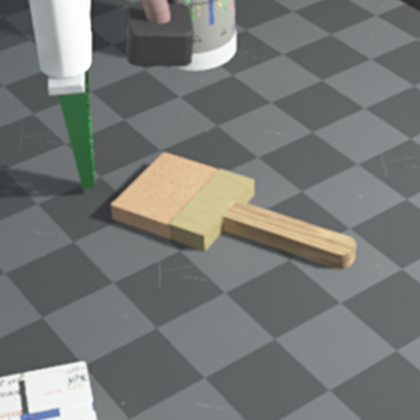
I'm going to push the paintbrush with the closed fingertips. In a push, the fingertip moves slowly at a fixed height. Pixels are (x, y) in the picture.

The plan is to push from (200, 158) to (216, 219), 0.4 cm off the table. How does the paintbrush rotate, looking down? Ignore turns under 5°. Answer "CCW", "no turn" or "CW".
CCW
